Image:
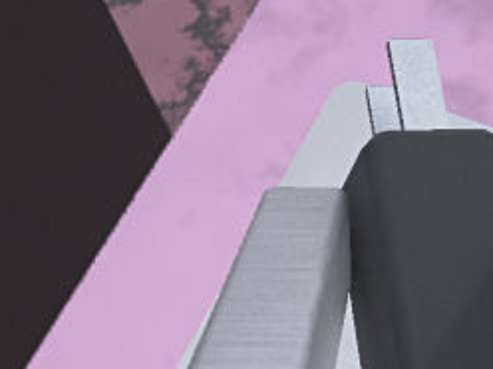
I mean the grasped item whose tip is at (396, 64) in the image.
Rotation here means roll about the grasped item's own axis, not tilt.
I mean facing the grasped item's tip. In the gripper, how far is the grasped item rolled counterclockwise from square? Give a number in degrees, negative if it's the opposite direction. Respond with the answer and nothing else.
+17
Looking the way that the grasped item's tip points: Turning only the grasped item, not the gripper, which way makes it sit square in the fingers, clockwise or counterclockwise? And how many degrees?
counterclockwise, 17 deg
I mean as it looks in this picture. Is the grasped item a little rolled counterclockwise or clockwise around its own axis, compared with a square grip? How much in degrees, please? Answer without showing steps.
clockwise, 17 deg
